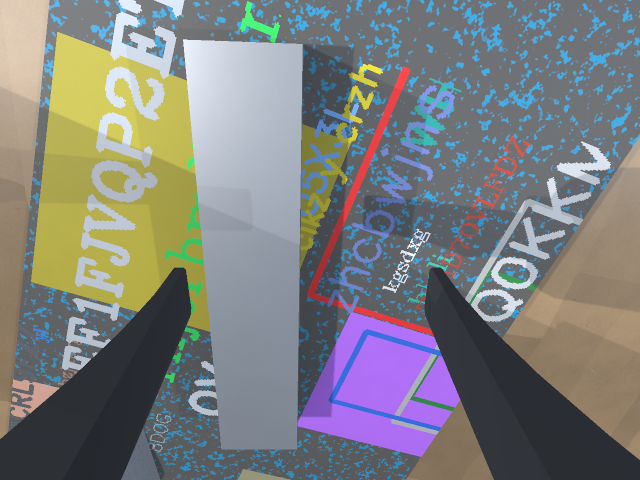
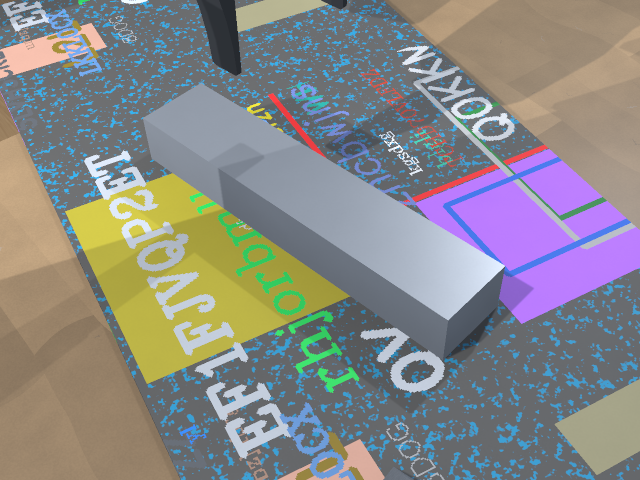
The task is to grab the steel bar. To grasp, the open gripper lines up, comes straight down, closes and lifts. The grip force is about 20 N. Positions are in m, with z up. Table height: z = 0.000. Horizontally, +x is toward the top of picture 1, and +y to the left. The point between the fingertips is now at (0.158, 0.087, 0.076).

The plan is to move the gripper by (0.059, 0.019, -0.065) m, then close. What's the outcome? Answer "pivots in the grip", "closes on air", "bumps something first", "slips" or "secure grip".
pivots in the grip

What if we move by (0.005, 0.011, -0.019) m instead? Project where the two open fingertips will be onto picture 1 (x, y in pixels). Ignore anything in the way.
(165, 239) and (375, 239)

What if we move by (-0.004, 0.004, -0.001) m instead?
(177, 301) and (411, 300)
